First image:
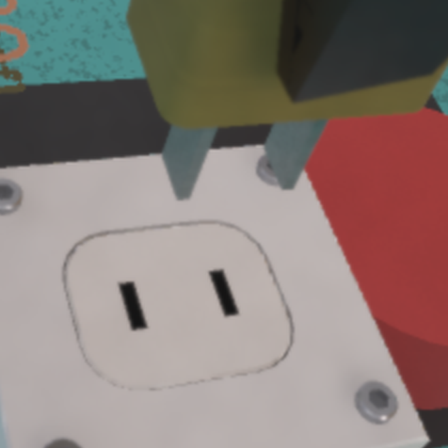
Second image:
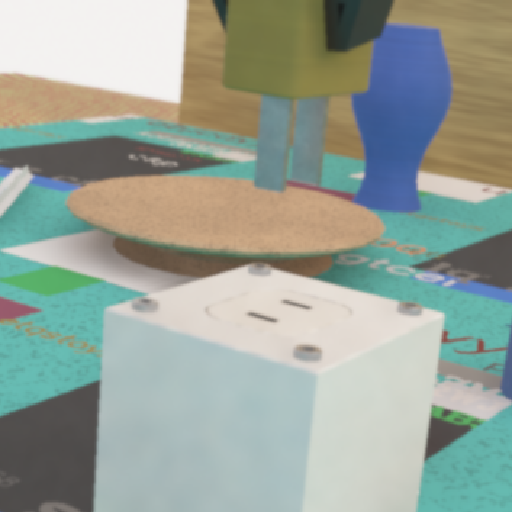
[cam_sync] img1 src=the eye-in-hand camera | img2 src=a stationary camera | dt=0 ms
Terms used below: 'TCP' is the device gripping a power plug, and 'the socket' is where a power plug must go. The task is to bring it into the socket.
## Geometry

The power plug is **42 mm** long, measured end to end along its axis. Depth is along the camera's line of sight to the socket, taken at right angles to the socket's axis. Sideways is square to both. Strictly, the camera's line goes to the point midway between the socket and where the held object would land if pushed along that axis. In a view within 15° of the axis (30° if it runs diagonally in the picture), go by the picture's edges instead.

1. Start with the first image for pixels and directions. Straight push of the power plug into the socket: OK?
No. Move the power plug 0.6 mm to the right and 0.9 mm toward the viewer. Then guide it straight in.
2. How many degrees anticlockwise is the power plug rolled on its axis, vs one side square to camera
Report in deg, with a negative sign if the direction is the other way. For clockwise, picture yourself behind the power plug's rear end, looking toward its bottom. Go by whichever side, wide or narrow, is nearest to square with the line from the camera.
36
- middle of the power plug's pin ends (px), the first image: (226, 174)
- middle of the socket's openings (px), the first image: (179, 298)
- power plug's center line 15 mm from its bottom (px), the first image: (264, 84)
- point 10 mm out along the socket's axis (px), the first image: (197, 255)
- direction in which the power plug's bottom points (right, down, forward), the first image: [-0.21, 0.68, 0.70]
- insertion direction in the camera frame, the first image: [-0.21, 0.68, 0.70]
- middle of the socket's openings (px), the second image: (279, 310)
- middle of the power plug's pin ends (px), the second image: (287, 186)
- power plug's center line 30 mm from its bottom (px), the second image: (303, 26)
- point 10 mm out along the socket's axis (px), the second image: (284, 262)
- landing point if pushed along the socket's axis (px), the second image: (275, 309)
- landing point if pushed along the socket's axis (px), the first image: (176, 291)
